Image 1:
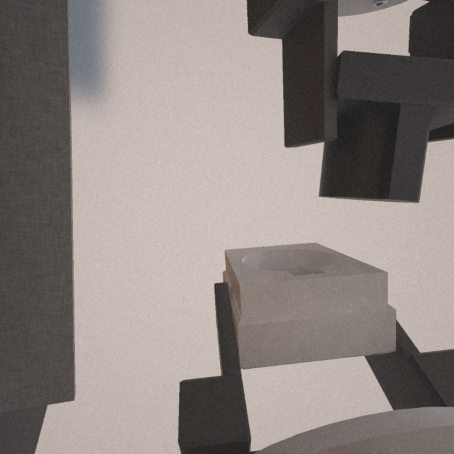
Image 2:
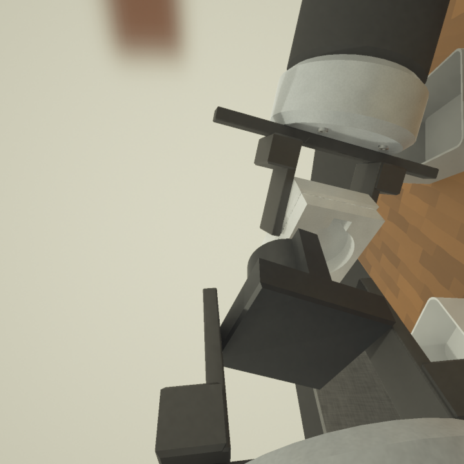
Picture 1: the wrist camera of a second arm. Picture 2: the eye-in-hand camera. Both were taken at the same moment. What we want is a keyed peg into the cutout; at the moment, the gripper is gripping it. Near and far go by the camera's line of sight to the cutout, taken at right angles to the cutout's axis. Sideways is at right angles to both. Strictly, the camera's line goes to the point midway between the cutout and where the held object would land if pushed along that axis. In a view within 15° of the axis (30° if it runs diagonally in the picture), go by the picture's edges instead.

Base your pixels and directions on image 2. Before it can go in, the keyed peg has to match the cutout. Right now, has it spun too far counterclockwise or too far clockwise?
clockwise
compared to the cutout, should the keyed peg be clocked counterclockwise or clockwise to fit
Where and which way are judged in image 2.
counterclockwise
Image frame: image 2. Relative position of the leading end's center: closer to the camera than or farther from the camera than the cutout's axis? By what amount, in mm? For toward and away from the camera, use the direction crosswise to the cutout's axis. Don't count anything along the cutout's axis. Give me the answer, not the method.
Closer, 21.0 mm
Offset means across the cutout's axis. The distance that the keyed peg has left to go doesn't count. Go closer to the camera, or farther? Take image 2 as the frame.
Farther.
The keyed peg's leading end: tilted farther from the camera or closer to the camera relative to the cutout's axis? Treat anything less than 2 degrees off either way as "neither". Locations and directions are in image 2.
Farther
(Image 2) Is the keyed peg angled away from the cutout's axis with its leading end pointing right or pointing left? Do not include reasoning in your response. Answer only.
Right
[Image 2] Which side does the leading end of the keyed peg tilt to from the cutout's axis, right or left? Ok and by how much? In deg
Right, 6 degrees
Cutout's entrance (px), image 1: (287, 258)
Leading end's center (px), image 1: (365, 199)
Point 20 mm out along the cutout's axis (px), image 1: (285, 203)
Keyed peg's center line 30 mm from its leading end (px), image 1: (376, 111)
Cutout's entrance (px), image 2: (321, 253)
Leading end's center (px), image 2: (284, 267)
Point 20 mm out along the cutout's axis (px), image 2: (335, 282)
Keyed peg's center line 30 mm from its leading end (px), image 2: (292, 326)
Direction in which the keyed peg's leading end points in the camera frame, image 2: [0.04, -0.59, 0.81]
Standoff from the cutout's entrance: 19.6 mm
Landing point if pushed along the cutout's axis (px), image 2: (275, 238)
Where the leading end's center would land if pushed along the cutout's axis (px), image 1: (366, 254)
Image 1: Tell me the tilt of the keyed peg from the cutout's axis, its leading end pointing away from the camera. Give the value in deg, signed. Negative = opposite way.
-3
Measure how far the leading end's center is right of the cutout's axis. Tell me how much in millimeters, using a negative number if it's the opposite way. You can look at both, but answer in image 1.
27.0
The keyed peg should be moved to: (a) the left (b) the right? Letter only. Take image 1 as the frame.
a
